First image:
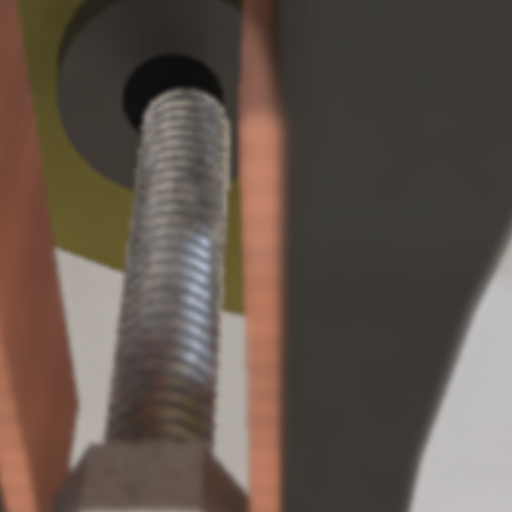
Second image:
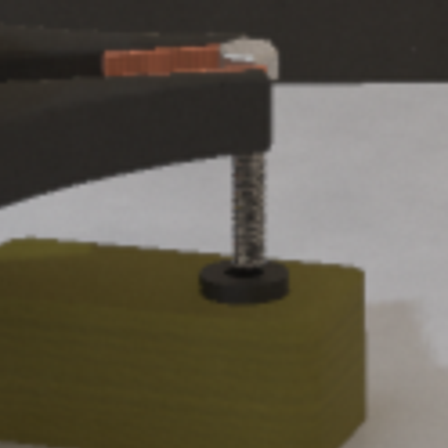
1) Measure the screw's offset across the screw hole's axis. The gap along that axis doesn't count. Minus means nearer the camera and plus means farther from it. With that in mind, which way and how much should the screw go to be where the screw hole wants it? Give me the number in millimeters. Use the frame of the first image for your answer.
-1.0 mm
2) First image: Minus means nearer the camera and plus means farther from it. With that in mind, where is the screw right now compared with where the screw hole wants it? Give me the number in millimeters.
+1.0 mm
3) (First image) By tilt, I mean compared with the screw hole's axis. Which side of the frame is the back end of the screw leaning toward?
Left
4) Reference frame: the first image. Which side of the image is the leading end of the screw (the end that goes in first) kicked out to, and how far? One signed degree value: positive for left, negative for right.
-6.1°
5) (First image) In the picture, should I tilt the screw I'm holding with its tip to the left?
Yes
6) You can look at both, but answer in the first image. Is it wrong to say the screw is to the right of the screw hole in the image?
No
